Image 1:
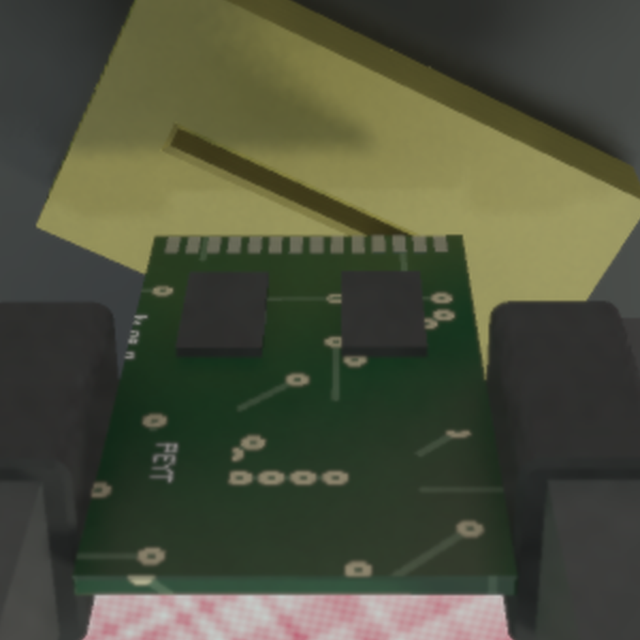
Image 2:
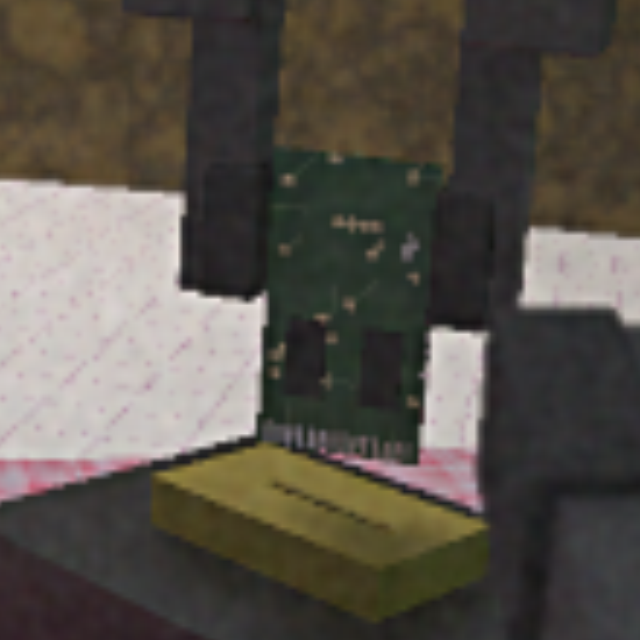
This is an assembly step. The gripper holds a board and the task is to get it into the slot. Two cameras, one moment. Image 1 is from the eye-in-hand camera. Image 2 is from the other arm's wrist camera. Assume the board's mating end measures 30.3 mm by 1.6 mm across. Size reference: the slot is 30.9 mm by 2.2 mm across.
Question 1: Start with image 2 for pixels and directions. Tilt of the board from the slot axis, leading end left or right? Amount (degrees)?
0°

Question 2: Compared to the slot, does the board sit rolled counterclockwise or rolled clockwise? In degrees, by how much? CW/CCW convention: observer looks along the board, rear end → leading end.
27° counterclockwise

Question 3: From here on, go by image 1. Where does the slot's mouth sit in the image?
[308, 200]

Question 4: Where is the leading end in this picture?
[308, 242]

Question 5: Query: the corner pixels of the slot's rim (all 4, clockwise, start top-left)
[177, 130], [443, 251], [433, 268], [169, 148]

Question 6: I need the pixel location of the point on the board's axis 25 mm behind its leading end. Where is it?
[303, 370]

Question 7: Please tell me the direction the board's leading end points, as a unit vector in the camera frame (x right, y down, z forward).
[0.01, -0.49, 0.87]

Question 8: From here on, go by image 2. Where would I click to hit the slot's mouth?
[333, 506]

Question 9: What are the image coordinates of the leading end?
[336, 453]

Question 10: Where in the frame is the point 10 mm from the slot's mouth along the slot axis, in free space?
[337, 454]

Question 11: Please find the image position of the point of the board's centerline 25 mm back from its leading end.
[347, 319]

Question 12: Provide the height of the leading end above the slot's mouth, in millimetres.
10.4

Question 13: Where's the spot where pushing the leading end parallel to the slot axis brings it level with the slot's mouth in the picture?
[332, 506]

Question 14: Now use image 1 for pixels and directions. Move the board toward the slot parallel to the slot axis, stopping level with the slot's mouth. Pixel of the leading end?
[309, 198]
